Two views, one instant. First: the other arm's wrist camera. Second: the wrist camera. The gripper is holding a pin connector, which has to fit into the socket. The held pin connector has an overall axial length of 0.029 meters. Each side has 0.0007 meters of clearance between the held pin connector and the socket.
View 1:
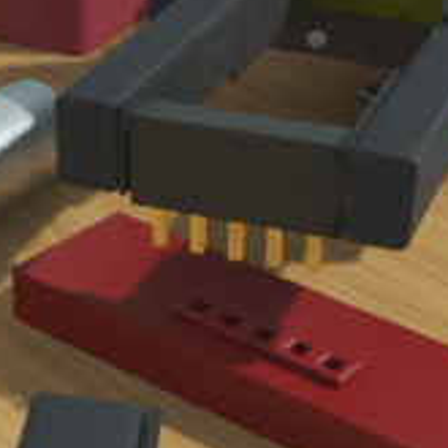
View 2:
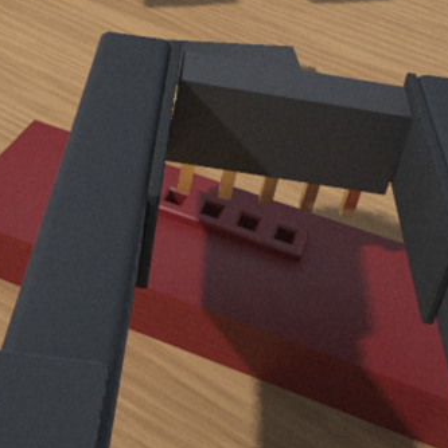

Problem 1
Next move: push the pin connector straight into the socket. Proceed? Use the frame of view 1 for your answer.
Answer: No. Swing the pin connector's tail end 2 degrees toward the camera, pivoting on its leading end. Turn it 17 degrees clockwise, as seen from its tail end. Move the pin connector 0.66 cm right and 1.03 cm toward the camera. Then slide it straight in.

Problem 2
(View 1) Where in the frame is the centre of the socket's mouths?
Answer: (264, 332)

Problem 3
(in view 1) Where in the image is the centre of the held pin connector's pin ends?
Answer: (235, 257)

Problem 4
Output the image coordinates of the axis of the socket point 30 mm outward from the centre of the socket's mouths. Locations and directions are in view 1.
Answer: (273, 195)

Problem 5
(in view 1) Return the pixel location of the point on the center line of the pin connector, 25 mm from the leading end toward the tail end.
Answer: (238, 138)

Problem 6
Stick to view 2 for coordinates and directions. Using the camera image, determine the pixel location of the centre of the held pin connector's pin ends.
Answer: (265, 200)

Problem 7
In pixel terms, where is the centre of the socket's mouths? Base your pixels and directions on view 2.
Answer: (211, 208)

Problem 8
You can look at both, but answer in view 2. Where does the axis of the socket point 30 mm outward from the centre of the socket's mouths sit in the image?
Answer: (232, 90)

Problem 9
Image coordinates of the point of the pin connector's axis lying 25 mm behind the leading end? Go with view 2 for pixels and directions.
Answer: (292, 98)

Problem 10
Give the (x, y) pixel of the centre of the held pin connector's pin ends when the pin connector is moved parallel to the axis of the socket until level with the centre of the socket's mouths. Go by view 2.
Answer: (256, 241)

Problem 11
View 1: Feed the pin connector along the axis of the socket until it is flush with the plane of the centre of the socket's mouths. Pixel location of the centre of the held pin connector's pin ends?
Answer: (233, 303)
